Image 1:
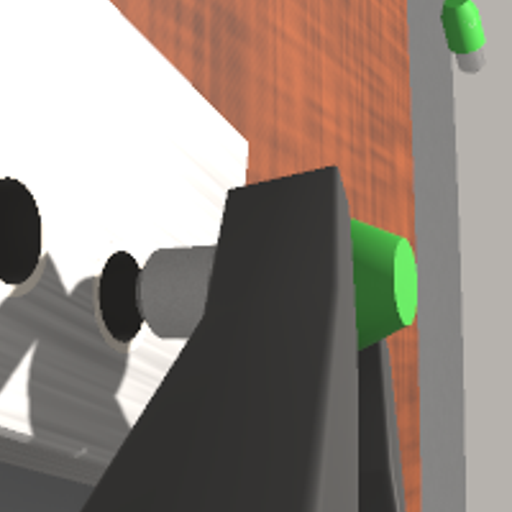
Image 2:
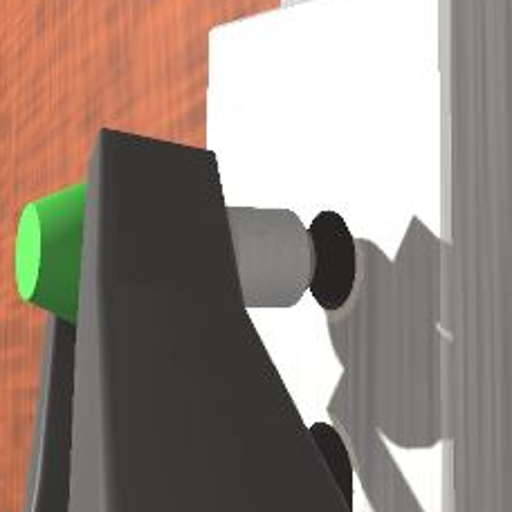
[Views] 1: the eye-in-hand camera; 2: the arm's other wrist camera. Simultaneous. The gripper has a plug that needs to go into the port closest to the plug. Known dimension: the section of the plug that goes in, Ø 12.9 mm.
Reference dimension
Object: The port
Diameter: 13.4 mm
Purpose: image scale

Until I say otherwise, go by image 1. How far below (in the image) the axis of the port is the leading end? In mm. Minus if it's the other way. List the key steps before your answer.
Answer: Leading end at [151, 294], port at [123, 296]
Gap along the axis ≈ 4.7 mm
Pushed straight in, it lands at [123, 295]
Its miss has a component of 0.8 px up in the image
Scale that way ≈ 6.92 px/mm
Offset = 0.8 / 6.92 = 0.1 mm
Answer: -0.1
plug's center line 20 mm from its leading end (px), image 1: [281, 288]
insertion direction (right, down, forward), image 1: [-0.93, 0.07, 0.35]
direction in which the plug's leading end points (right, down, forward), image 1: [-0.94, 0.07, 0.35]
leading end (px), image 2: [298, 257]
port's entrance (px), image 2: [328, 259]
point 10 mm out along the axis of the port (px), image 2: [263, 258]
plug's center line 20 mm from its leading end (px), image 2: [160, 254]
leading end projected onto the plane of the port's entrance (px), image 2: [328, 258]
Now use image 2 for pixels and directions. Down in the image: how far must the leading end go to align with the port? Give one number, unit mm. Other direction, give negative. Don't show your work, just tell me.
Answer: 0.1
